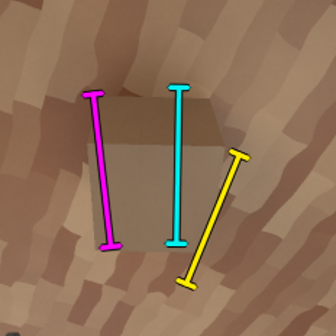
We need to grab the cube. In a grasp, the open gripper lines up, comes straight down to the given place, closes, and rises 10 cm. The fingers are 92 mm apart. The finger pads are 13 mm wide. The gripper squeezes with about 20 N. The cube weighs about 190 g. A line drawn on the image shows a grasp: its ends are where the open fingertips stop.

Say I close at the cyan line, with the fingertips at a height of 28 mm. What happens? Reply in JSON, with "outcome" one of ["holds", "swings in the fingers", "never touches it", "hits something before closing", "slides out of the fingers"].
{"outcome": "holds"}
